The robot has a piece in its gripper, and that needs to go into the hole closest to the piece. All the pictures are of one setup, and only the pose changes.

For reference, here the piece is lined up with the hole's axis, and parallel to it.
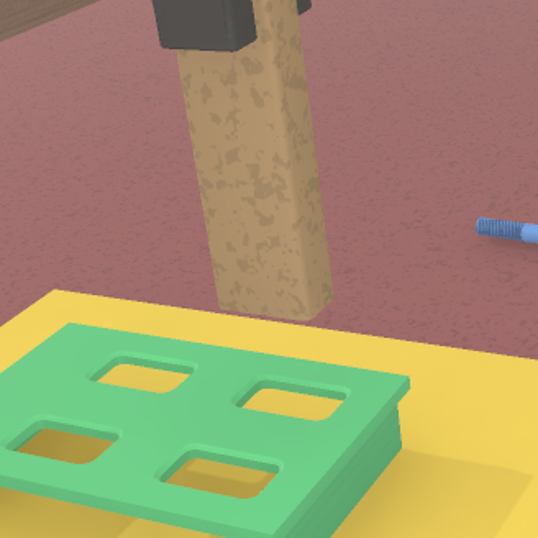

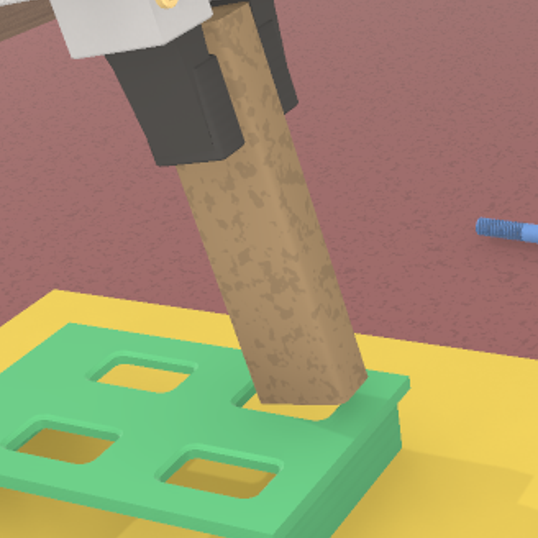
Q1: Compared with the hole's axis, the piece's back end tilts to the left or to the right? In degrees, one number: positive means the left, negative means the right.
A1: 10

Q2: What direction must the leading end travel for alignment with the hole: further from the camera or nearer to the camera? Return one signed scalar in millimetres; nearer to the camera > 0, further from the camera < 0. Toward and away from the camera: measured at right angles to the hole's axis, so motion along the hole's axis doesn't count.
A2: -3.2

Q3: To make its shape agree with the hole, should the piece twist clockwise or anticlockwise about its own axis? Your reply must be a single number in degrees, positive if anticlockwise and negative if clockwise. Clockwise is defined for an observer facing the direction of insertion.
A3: 1

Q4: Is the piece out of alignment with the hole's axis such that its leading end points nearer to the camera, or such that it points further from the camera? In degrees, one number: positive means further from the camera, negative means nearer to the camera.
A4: -4

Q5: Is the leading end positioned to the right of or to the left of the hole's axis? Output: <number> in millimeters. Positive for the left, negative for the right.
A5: -5.5

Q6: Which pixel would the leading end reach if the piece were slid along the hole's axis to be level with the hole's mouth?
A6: [315, 399]
